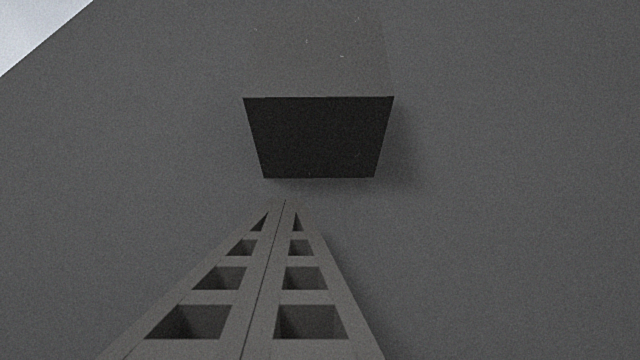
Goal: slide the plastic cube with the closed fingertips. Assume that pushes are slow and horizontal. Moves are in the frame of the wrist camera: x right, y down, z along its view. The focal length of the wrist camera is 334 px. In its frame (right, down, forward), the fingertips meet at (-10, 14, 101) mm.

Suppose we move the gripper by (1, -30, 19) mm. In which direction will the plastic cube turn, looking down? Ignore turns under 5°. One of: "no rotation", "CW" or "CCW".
CW

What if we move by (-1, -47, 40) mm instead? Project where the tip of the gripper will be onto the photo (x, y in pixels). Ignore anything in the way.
(293, 101)

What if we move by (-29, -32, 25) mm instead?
(216, 130)

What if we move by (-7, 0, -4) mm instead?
(259, 226)

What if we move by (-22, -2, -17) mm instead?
(194, 224)
